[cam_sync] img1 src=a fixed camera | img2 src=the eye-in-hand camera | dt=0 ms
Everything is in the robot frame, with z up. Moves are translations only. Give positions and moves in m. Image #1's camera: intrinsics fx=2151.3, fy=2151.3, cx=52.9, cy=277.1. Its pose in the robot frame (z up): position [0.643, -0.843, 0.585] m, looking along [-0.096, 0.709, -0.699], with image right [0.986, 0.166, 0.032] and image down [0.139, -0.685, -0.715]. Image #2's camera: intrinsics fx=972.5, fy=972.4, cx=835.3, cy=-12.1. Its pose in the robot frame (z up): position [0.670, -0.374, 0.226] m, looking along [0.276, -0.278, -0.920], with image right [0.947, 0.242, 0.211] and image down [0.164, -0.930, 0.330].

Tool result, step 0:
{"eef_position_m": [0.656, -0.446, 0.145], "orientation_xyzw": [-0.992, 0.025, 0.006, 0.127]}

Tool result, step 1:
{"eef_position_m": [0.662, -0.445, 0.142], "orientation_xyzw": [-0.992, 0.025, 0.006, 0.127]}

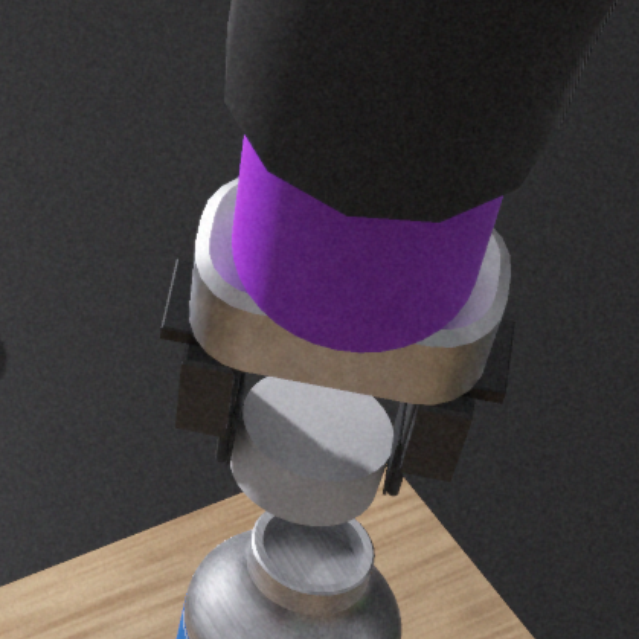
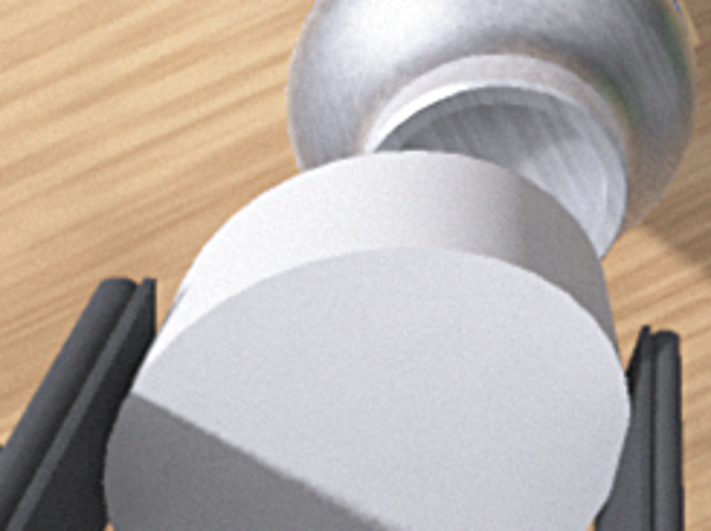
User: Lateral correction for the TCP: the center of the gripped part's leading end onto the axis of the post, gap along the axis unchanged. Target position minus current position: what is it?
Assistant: [0.008, -0.001, 0.000]
